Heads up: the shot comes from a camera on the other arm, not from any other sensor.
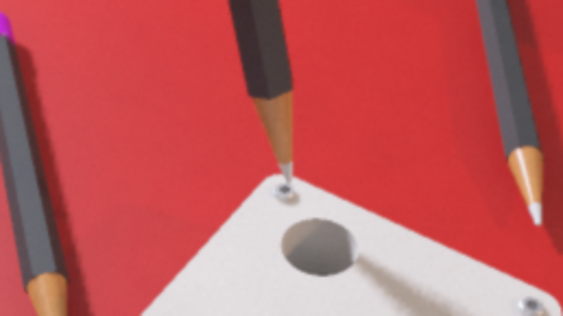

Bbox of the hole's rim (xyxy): [280, 218, 358, 276]
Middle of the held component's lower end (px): x=289, y=183
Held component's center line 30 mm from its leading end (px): x=263, y=49
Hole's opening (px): x=319, y=246
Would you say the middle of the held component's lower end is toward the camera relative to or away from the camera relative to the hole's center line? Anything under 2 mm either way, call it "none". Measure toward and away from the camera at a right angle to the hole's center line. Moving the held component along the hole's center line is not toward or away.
Away
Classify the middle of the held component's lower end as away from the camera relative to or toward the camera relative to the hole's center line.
Away
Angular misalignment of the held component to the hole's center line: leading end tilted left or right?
Right
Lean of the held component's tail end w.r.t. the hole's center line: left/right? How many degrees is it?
Left, 14°
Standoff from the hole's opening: 7 mm
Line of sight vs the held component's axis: 54°
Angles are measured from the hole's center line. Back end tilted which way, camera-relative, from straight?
Away from the camera.
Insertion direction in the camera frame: [-0.04, 0.69, 0.72]
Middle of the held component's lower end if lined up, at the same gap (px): x=323, y=220
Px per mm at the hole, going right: 5.1
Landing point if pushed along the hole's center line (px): x=286, y=209
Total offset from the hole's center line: 12 mm
